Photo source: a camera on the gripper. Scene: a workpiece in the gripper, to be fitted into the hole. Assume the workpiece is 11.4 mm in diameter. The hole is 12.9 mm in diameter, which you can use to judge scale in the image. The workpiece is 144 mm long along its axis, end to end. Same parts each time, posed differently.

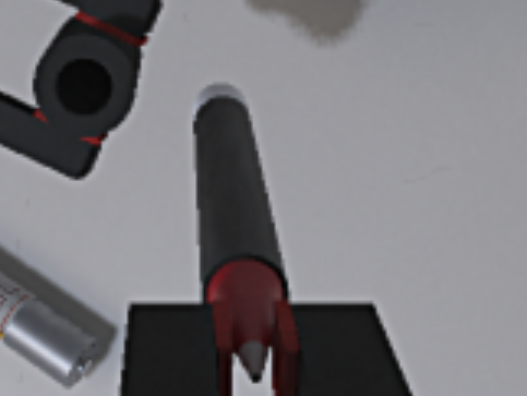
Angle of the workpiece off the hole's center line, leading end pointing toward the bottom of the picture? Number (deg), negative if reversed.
-2

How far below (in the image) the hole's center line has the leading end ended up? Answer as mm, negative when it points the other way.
0.0

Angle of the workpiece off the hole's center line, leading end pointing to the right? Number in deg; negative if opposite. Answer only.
0
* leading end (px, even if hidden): (220, 109)
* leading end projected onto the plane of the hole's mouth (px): (216, 86)

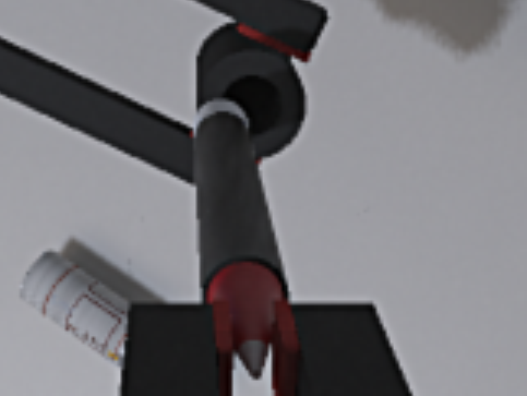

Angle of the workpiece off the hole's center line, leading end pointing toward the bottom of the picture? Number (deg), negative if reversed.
0

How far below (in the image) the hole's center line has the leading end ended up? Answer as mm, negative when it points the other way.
2.8

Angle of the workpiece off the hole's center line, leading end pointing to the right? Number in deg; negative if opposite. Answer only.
0
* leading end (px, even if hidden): (220, 126)
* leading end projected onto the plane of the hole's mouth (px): (219, 119)

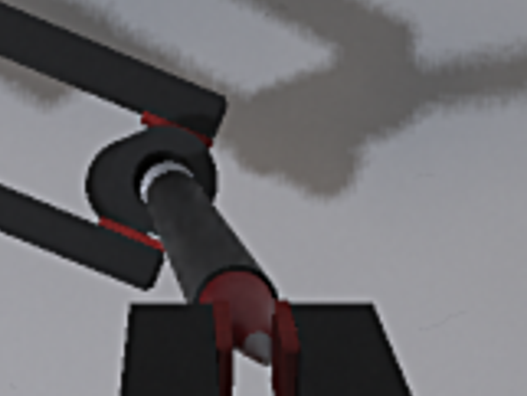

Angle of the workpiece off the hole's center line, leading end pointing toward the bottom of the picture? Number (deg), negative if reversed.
-9

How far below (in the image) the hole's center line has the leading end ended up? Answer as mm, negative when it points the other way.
1.9

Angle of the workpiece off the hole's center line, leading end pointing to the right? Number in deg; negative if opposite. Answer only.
5
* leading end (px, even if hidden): (168, 188)
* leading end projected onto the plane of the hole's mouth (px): (164, 189)

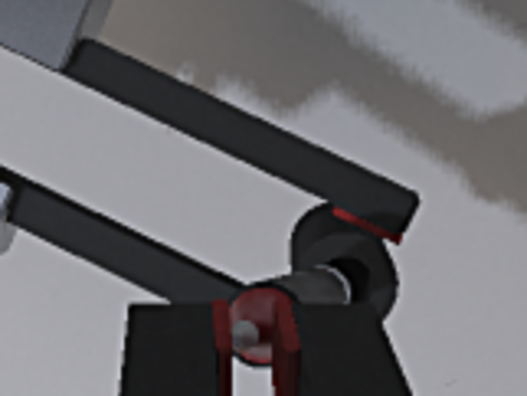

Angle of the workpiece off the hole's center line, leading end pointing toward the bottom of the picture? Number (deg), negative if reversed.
10

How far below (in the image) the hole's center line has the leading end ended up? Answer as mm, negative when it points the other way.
-0.5

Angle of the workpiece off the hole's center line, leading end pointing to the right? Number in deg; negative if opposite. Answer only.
6
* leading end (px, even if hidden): (322, 293)
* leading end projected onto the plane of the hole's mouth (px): (321, 283)

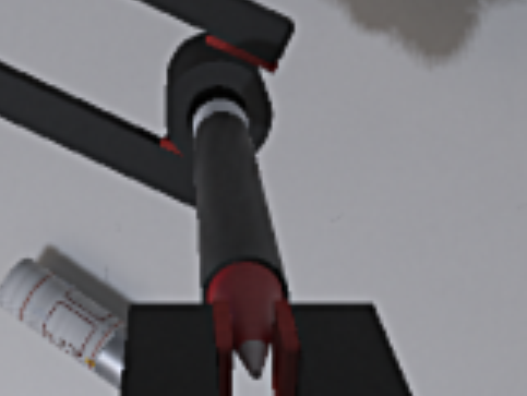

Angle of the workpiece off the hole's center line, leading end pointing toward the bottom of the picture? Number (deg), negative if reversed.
0

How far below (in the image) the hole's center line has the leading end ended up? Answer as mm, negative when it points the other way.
0.0

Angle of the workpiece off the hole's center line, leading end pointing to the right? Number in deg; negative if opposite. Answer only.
0
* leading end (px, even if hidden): (220, 126)
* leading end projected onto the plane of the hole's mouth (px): (218, 115)

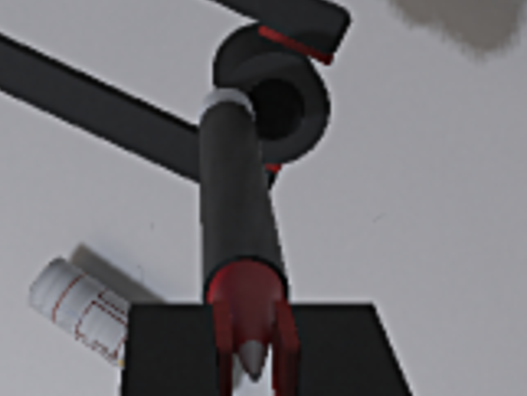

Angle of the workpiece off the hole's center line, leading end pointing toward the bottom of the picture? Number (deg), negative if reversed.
-1

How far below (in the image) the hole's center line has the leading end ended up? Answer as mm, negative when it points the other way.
0.9

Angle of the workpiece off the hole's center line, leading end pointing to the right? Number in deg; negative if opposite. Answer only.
0
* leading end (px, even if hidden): (225, 114)
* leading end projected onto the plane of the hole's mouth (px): (225, 114)
